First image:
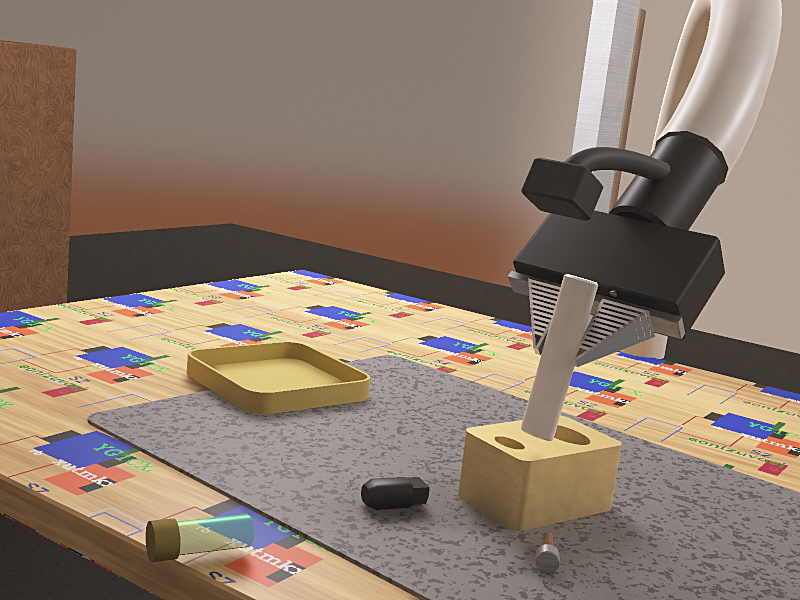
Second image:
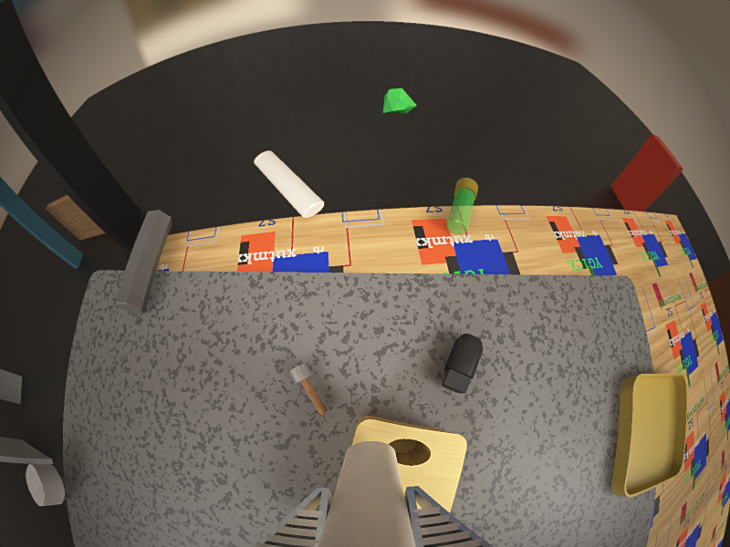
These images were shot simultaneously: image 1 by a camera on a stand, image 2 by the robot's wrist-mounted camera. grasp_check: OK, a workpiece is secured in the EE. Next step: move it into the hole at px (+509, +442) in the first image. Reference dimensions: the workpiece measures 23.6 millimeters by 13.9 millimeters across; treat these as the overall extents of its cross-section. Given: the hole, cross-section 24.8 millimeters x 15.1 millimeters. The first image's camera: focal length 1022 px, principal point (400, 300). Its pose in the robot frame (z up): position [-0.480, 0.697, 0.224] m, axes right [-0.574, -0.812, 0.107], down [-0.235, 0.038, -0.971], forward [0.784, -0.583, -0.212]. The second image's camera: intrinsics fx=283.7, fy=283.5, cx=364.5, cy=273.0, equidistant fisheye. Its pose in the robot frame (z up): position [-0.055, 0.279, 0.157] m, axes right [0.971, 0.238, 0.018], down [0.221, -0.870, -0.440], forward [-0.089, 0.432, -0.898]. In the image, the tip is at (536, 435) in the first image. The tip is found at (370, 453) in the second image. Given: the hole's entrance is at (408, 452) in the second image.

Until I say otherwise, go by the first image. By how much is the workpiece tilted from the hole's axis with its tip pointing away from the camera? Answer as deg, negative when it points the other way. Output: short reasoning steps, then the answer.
If it were straight, the workpiece would be seen about 71° from end-on
It's seen about 79° from end-on
Its back end leans 79 - 71 = 8° further from the camera, so its tip points nearer to the camera
=> -8
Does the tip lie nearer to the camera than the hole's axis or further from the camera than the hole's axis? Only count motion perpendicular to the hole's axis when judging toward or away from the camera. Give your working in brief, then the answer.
The first image: tip at (536, 435), hole at (509, 442)
The second image: tip at (370, 453), hole at (408, 452)
Let g be the gap along the axis, d the offset away from the first image's camera, and s the offset to the right in the first image
s ≈ 16.1 mm
In the first image it looks 7.2 mm out along the axis: 0.94 g + 0.33 d = 7.2
In the second image it looks -12.3 mm out along the axis: 0.24 g + 0.95 d - 0.18 s = -12.3
Solving: g = 12.2 mm, d = -13.0 mm
=> nearer
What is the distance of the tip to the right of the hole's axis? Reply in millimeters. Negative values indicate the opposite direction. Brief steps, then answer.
Tip at (536, 435), hole at (509, 442)
Gap along the axis ≈ 12.2 mm
Pushed straight in, it lands at (533, 453)
Its miss has a component of 25.4 px to the right
Scale that way ≈ 1.58 px/mm
Offset = 25.4 / 1.58 = 16.1 mm
=> 16.1
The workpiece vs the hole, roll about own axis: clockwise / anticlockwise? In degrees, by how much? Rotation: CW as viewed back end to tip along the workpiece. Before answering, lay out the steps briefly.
Across its tip, its midline runs from (522, 429) to (550, 441)
Matched to the hole, that would run from (525, 429) to (547, 441)
So it's rolled about 15° anticlockwise
=> anticlockwise, 15°
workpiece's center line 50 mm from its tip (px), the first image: (558, 359)
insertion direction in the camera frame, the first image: [-0.11, 0.97, 0.21]
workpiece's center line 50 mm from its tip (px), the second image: (368, 502)
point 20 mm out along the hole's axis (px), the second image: (415, 459)
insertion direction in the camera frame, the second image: [-0.02, 0.44, 0.90]
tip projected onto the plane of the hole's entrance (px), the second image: (369, 449)
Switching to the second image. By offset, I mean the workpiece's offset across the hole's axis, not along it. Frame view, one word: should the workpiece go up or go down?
down
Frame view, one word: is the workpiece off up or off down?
up
